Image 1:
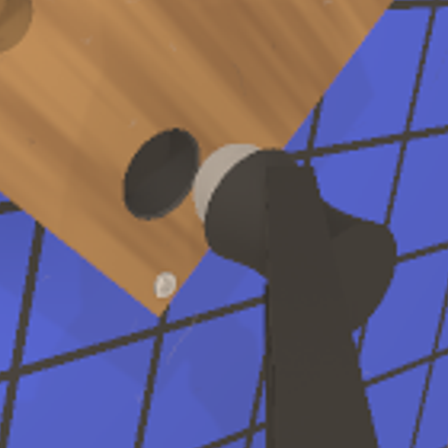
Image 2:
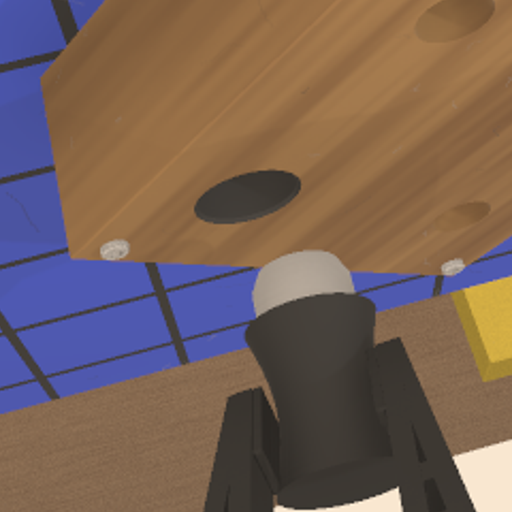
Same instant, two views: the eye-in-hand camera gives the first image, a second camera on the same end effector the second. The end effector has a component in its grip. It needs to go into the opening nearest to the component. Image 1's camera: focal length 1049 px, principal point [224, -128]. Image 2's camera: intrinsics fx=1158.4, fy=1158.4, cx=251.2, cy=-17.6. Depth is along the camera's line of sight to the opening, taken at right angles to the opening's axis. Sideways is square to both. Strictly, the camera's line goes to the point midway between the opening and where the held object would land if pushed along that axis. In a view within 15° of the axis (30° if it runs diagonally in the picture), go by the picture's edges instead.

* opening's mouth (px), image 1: [162, 174]
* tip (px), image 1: [223, 178]
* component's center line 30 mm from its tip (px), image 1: [331, 269]
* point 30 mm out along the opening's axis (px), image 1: [267, 250]
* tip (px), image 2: [297, 270]
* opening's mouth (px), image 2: [248, 197]
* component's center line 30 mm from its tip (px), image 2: [341, 456]
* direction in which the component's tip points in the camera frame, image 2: [-0.19, -0.76, 0.62]
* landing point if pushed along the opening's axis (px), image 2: [277, 198]
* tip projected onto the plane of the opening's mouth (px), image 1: [180, 148]
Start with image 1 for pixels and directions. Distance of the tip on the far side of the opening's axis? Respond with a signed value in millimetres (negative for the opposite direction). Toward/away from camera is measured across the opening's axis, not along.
0
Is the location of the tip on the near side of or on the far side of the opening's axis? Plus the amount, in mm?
0 mm
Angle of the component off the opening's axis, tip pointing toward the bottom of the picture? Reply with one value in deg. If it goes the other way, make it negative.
-4
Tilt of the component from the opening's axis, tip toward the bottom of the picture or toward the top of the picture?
up
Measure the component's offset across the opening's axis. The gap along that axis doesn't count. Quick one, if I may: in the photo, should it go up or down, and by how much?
Down, 6 mm
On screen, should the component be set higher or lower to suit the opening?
lower
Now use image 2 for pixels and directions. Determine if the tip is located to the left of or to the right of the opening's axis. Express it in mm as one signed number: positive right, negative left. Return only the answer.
5
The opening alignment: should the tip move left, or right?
left
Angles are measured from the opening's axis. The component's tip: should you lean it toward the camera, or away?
toward
